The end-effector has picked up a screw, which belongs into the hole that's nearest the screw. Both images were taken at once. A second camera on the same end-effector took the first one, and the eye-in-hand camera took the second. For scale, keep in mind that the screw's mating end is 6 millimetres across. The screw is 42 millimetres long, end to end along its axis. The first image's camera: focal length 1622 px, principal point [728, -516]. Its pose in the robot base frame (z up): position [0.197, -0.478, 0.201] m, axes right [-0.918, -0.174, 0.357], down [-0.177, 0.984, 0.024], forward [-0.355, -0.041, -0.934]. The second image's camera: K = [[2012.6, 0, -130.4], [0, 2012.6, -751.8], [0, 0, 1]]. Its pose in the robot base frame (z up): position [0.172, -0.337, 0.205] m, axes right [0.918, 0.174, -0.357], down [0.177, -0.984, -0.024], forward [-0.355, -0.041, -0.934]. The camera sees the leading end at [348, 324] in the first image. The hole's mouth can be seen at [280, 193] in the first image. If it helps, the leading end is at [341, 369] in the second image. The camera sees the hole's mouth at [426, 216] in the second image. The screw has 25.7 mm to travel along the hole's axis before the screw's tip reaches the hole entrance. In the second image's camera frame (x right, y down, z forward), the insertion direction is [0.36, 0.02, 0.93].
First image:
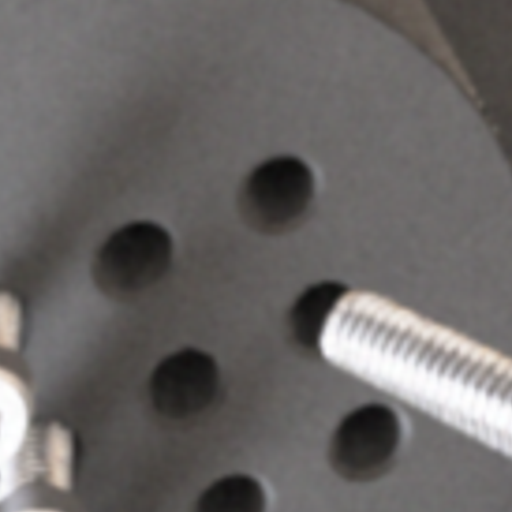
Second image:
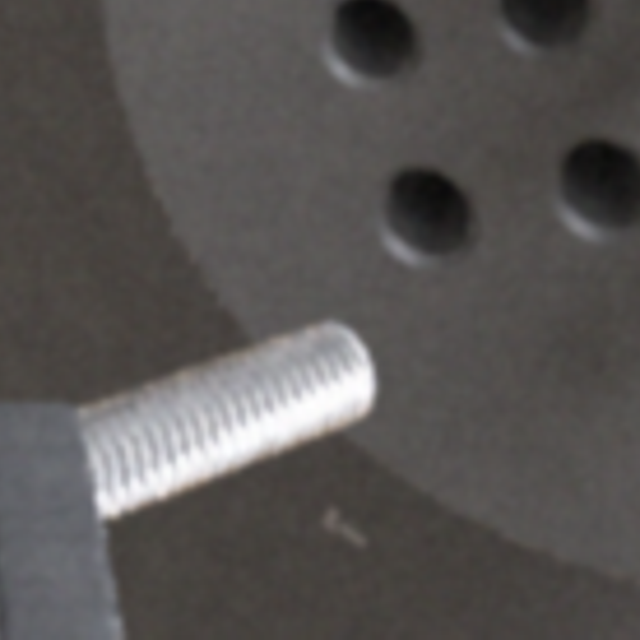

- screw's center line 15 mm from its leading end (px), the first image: [482, 392]
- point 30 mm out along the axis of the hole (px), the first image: [318, 356]
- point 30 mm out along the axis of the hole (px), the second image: [379, 415]
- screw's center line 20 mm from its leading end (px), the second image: [114, 455]
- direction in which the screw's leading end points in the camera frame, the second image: [0.82, 0.06, 0.57]
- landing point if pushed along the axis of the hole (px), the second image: [386, 206]
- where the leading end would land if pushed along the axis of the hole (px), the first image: [312, 190]
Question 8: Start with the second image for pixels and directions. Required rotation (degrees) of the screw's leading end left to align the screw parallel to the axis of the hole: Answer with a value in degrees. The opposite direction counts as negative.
34
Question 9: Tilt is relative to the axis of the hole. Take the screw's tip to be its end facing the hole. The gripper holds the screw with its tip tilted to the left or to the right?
The tip is tilted to the right.
